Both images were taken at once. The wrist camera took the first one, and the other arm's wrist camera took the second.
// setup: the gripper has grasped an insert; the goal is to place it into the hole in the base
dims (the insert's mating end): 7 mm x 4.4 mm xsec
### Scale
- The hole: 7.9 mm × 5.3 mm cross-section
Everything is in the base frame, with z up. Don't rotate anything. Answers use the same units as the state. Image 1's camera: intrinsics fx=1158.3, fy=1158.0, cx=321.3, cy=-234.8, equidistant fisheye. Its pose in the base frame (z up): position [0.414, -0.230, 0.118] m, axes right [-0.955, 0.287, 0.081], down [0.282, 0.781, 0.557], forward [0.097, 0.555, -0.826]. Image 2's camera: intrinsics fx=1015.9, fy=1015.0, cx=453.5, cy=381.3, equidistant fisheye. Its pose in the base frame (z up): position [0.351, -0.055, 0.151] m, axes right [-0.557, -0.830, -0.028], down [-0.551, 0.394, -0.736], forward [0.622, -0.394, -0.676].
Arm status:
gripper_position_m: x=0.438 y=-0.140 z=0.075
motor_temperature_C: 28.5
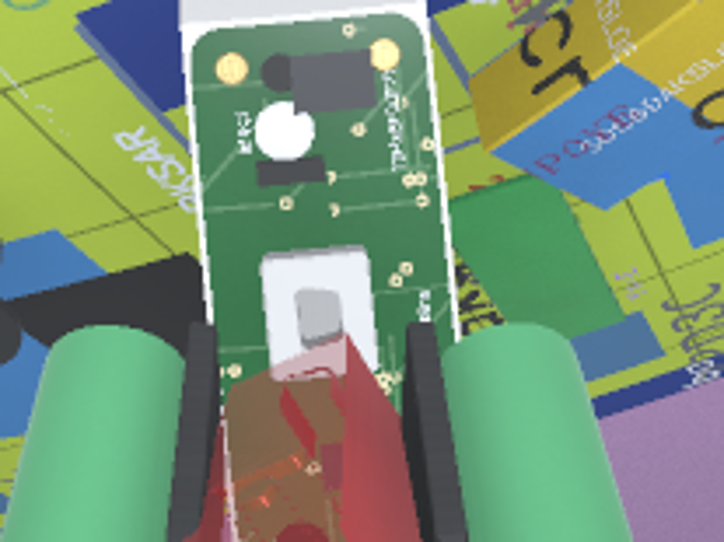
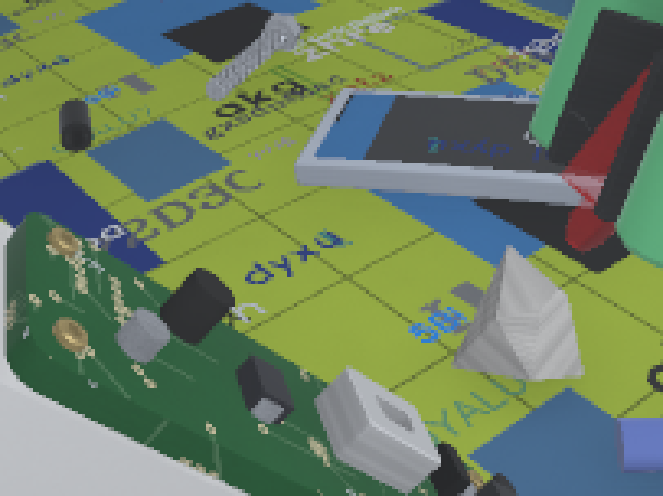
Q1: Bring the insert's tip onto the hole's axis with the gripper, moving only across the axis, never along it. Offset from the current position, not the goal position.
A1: x=0.000 y=0.000 z=0.000
